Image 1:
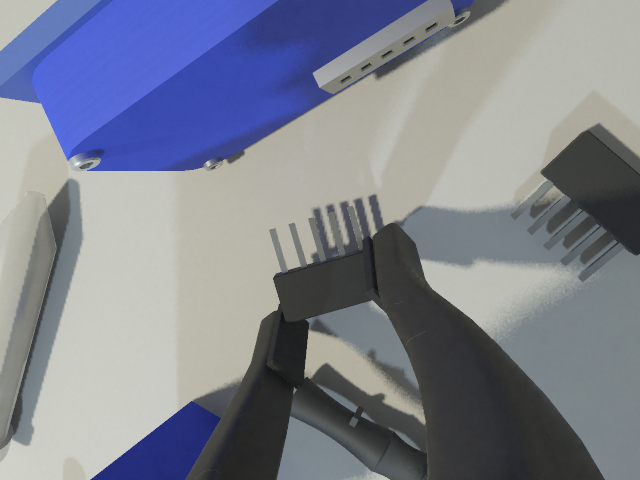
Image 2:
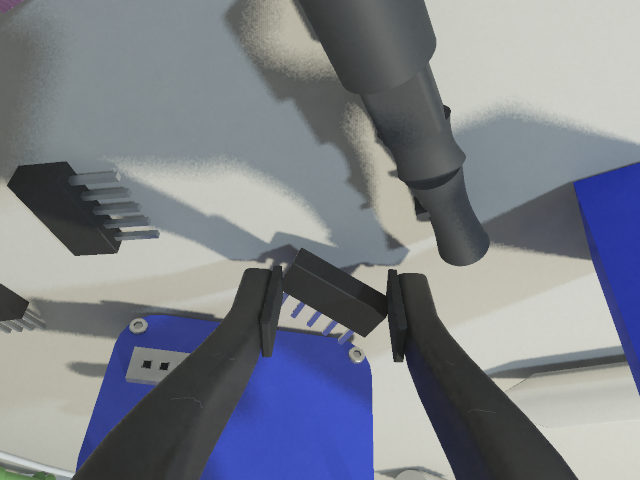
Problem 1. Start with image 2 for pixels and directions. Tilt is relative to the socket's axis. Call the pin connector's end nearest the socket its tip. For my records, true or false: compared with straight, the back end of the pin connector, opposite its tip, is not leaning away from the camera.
False
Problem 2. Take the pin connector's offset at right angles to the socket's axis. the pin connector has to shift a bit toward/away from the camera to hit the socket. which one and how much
toward, 9 mm
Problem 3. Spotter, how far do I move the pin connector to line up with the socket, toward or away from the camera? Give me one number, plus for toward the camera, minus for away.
+9 mm
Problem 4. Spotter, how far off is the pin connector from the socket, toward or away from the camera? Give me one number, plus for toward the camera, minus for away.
-9 mm
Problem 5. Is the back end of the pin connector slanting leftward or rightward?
It slants rightward.
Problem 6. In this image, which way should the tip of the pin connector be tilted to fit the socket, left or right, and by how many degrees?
Right, 10 degrees
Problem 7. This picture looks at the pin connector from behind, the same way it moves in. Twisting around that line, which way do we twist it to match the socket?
Counterclockwise.
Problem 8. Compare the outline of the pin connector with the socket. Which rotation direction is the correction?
Counterclockwise
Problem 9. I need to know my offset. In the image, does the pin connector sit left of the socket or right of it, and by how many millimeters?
Right of it, 34 mm
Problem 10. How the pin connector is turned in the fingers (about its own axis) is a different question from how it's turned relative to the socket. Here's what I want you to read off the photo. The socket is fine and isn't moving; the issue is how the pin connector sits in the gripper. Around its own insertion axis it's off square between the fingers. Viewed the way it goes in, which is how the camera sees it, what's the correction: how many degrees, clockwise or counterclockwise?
18 degrees counterclockwise
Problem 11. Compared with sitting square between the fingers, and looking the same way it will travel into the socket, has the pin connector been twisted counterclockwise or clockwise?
clockwise
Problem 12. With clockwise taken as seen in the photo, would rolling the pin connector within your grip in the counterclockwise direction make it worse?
No
